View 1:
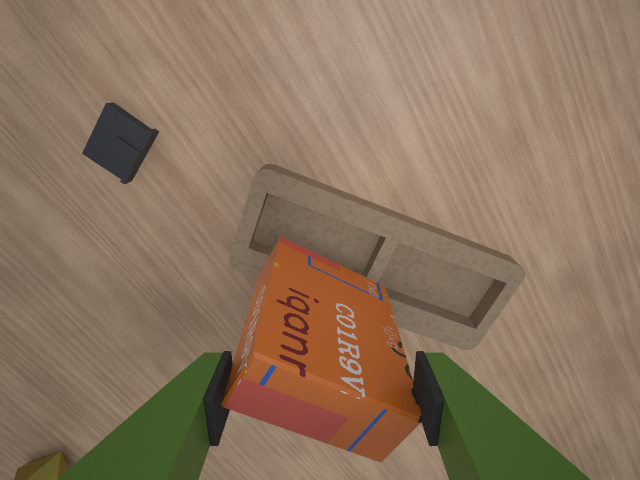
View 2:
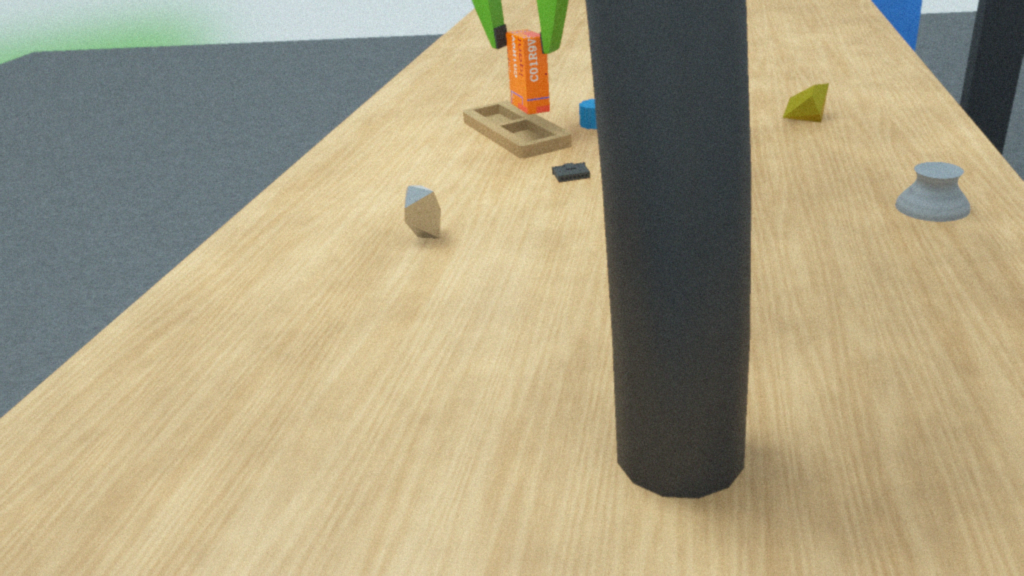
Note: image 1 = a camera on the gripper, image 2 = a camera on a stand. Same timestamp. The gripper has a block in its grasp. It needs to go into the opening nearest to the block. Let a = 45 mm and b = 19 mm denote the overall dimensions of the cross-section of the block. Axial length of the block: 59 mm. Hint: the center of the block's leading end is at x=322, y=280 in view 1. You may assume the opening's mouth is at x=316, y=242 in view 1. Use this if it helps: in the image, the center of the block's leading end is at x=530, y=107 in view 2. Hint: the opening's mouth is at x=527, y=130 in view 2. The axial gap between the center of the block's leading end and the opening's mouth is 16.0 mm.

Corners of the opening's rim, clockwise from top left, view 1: x=266, y=192, x=386, y=237, x=361, y=288, x=248, y=248
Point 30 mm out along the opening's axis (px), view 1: x=312, y=277
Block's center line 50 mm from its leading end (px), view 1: x=323, y=384
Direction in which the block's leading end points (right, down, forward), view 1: [-0.01, -0.44, 0.90]
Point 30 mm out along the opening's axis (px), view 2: x=524, y=94
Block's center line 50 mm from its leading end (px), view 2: x=526, y=45
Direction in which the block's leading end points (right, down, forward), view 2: [0.07, 0.90, 0.43]
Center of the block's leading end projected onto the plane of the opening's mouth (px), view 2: x=531, y=126
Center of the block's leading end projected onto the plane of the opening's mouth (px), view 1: x=323, y=261
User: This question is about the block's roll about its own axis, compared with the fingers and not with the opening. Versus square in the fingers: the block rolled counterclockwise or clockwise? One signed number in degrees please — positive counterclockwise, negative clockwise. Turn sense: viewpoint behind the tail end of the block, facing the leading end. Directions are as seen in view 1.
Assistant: -29
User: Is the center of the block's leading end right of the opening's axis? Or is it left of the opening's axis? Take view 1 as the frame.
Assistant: Right
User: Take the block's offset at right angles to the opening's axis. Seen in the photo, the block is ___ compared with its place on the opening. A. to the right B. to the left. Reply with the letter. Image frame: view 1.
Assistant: A
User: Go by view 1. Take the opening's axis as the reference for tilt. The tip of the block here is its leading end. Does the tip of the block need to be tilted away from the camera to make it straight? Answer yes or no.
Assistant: yes
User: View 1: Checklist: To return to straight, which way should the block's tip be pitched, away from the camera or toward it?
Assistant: The tip should be pitched 3° away from the camera.
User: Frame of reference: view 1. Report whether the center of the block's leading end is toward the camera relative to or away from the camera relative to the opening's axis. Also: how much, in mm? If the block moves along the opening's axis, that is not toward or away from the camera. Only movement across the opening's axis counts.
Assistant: Away, 8.4 mm
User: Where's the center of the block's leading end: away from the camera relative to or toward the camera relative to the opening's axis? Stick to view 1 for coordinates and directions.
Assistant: Away
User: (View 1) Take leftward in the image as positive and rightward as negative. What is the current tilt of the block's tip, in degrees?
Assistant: 2°
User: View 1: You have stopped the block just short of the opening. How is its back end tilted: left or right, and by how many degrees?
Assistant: Right, 2°
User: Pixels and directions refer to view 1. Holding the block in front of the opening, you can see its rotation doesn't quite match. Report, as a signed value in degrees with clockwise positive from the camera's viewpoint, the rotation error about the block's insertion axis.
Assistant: +8 degrees
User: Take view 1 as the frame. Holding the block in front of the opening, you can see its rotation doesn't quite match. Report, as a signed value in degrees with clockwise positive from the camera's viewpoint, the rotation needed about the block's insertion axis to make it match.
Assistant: -8 degrees
